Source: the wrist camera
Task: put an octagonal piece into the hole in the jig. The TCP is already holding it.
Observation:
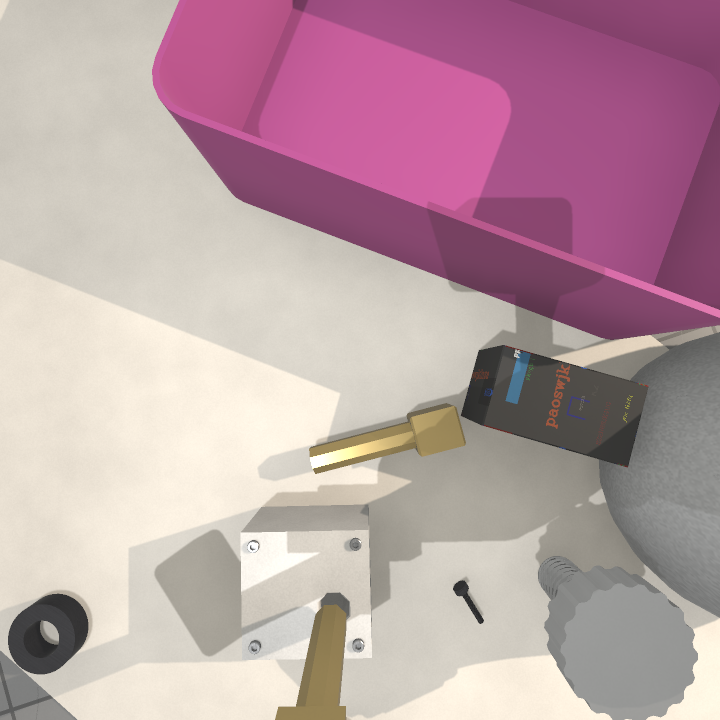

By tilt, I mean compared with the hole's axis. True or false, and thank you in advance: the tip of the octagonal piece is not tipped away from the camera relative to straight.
True
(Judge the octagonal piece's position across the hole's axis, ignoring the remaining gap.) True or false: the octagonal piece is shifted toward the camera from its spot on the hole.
False
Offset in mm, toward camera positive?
-0.9 mm
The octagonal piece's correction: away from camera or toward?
Toward the camera.
